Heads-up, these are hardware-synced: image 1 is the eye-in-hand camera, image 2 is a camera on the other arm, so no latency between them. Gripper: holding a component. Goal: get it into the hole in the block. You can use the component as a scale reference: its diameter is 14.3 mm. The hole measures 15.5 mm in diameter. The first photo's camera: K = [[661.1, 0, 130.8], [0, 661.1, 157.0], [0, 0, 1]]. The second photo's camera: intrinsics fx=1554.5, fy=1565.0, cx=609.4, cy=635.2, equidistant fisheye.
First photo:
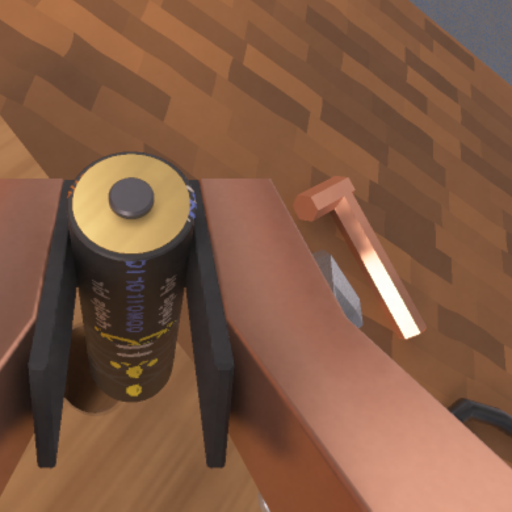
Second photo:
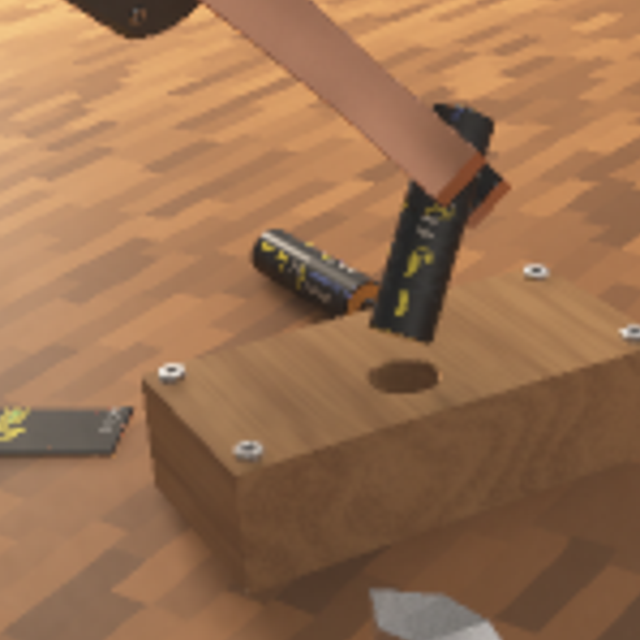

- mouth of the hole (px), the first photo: (94, 367)
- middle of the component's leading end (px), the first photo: (131, 360)
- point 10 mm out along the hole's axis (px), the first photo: (123, 357)
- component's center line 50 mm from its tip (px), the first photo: (131, 201)
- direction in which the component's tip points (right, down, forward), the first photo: [0.00, 0.60, 0.80]
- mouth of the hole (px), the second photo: (404, 375)
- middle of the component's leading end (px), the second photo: (399, 337)
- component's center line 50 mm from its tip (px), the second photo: (464, 113)
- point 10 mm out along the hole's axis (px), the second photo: (403, 334)
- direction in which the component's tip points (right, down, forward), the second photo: [-0.27, 0.96, 0.11]
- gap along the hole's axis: 10.1 mm
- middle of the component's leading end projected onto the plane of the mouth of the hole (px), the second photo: (400, 379)
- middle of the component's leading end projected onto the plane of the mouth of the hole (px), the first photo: (102, 369)

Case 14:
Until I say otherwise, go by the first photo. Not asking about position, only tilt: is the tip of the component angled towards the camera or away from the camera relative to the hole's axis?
away

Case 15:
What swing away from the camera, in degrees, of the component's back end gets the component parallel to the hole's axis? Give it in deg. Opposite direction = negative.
27

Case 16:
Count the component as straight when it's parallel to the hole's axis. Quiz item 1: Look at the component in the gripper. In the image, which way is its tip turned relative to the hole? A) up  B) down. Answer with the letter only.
B

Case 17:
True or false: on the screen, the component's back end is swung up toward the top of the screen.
True

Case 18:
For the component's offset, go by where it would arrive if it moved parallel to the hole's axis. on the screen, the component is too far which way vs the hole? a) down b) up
a

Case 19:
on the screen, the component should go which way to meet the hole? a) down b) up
b

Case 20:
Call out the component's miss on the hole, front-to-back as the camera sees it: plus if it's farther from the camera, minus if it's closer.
+1.4 mm

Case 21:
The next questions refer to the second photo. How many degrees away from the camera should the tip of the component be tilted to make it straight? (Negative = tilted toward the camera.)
28°

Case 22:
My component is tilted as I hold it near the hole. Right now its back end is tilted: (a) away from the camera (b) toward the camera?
a
